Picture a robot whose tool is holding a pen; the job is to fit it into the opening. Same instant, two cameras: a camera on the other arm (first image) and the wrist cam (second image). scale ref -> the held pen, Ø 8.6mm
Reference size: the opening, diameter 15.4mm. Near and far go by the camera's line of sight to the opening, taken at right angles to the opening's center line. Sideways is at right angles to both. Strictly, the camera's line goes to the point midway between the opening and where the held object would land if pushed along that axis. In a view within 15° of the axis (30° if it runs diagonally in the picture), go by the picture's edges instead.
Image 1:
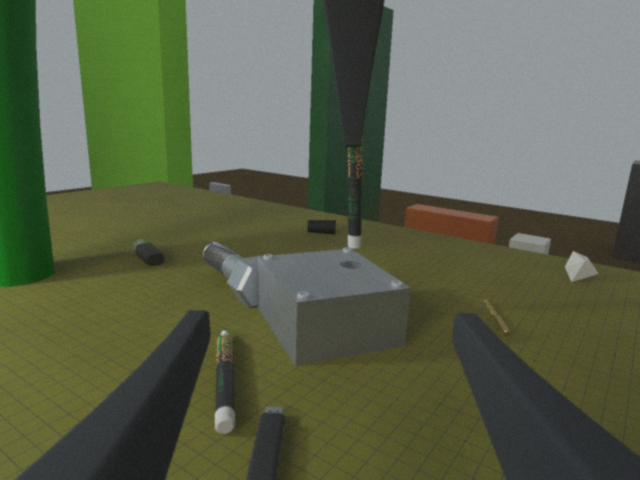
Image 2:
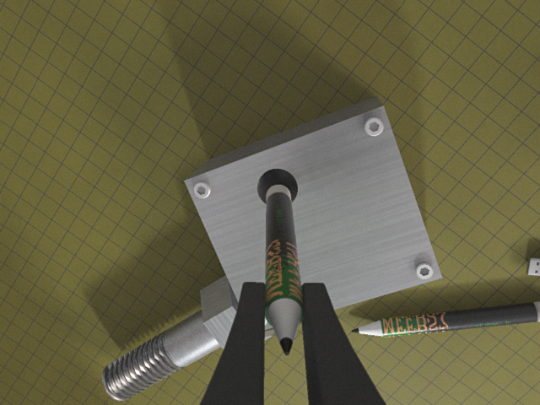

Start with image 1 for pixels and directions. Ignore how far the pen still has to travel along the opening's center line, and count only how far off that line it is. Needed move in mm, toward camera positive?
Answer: -1.7 mm
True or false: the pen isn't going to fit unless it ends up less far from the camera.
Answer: False
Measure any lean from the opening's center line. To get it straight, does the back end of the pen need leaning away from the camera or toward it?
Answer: Away from the camera
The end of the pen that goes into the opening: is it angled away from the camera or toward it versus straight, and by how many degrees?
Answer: Away from the camera, 8°
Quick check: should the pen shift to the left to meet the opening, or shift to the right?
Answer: It should shift to the left.
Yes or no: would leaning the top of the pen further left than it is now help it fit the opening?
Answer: no
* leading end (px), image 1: (354, 246)
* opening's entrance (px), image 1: (351, 264)
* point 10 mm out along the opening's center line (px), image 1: (352, 250)
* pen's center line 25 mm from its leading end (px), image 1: (354, 210)
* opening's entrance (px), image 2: (277, 188)
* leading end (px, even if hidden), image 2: (278, 195)
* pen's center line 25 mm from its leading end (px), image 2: (279, 222)
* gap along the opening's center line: 12.9 mm
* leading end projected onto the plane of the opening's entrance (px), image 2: (282, 185)
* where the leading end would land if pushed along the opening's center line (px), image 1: (353, 265)
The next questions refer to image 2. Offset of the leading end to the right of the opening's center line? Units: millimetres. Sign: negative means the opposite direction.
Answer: 1.3
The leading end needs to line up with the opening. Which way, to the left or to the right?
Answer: left
